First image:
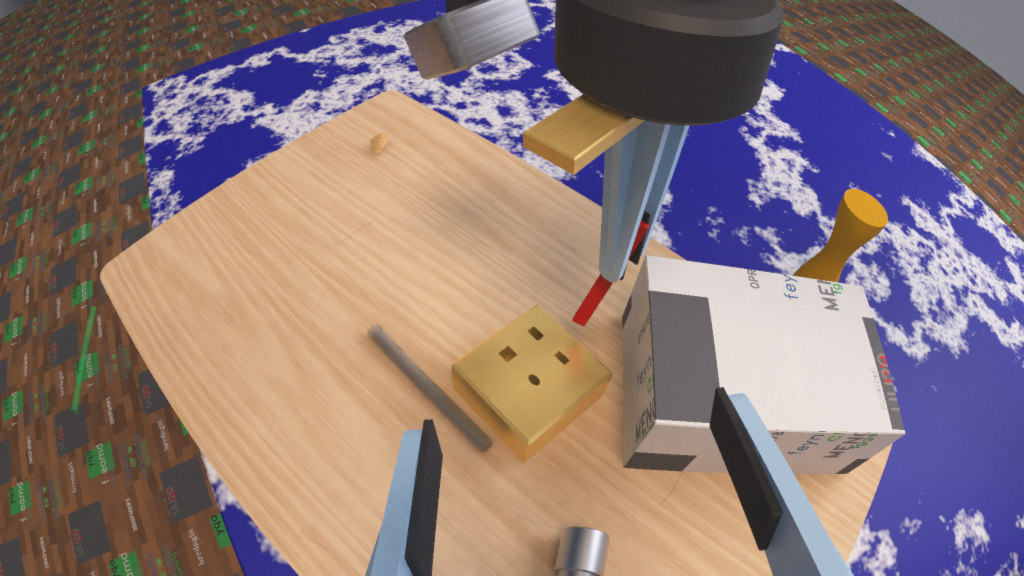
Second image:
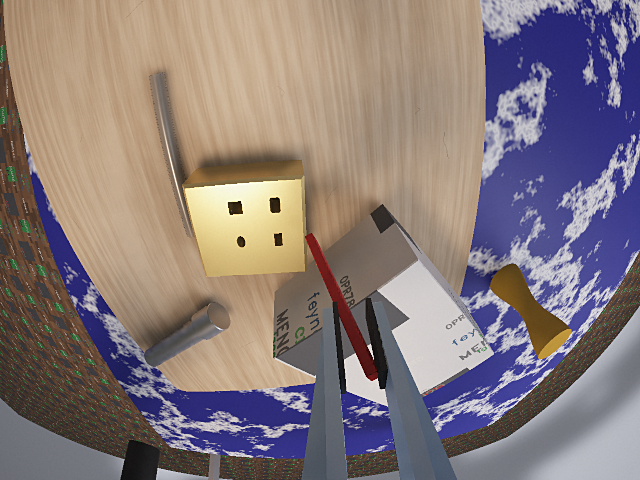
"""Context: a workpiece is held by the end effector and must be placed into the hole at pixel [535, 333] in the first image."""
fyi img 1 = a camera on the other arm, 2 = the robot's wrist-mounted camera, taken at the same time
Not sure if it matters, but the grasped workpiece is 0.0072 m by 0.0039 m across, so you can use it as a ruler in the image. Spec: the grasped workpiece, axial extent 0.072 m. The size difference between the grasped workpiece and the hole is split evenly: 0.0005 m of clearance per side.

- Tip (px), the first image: (578, 321)
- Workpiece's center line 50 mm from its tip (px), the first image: (619, 257)
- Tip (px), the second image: (311, 239)
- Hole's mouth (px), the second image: (275, 205)
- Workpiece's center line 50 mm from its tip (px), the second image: (349, 323)
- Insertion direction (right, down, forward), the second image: [-0.09, -0.53, 0.85]
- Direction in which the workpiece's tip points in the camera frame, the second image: [-0.29, -0.60, 0.75]
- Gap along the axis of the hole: 11.0 mm
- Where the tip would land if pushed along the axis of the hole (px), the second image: (309, 227)
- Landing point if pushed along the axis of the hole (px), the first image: (575, 333)
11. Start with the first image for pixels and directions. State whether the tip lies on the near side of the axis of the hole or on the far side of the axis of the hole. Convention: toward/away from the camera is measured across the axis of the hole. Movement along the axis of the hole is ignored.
Far side
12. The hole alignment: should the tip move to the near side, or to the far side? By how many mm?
Near side, 5.9 mm
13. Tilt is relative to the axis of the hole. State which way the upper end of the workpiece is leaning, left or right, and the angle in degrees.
Right, 12 degrees
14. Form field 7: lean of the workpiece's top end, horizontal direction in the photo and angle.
Right, 12°
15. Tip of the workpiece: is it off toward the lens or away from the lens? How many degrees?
Toward the lens, 6°
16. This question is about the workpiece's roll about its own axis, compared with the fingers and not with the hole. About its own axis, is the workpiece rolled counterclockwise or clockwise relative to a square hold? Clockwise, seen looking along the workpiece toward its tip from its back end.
Counterclockwise
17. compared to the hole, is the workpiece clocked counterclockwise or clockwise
counterclockwise
